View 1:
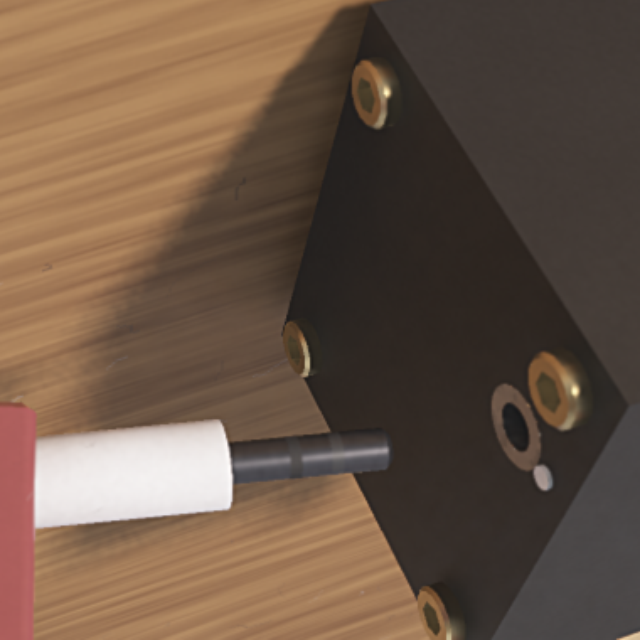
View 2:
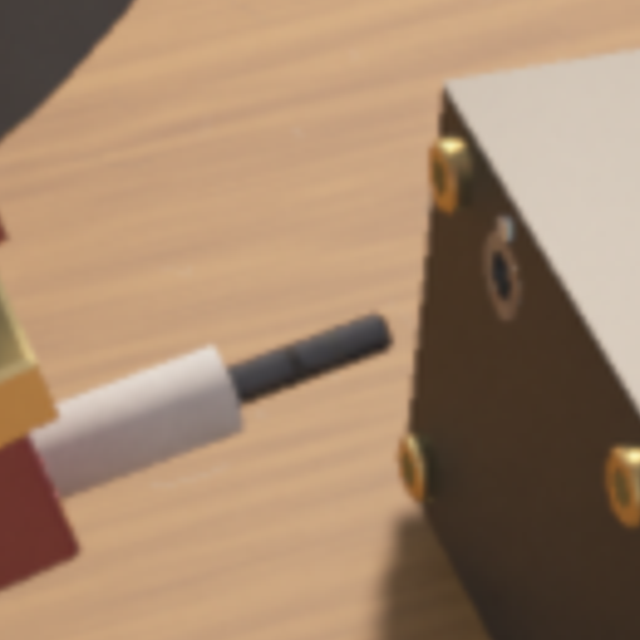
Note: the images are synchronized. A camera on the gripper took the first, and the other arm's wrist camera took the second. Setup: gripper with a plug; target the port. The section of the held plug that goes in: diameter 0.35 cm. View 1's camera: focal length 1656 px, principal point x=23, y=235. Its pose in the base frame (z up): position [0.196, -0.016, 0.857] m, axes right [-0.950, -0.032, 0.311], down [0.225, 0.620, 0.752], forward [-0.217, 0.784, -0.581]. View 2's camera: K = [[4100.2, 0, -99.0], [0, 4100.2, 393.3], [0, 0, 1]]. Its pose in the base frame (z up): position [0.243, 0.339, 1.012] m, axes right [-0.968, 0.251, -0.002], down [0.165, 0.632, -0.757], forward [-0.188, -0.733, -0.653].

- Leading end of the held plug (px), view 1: x=388, y=447
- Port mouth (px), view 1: x=516, y=427
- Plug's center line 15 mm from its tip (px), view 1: x=210, y=465
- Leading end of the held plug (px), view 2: x=387, y=329
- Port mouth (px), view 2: x=502, y=276
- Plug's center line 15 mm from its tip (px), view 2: x=215, y=394
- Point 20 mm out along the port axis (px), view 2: x=268, y=316
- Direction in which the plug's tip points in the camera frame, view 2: [0.93, -0.35, 0.08]
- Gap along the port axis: 10 mm
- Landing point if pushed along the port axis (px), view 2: x=506, y=309
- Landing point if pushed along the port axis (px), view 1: x=498, y=417
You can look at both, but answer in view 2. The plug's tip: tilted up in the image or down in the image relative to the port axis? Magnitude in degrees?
11 deg up
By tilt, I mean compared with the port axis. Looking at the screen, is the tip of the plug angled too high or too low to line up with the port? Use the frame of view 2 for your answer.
Too high
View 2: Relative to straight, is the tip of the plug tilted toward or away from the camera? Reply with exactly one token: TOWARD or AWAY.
TOWARD
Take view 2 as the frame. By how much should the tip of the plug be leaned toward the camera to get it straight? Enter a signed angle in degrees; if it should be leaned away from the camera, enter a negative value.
-6°
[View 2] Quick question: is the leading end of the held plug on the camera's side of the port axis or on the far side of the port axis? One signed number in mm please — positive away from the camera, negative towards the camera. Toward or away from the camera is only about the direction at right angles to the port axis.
0
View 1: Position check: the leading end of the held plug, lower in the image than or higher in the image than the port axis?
Higher
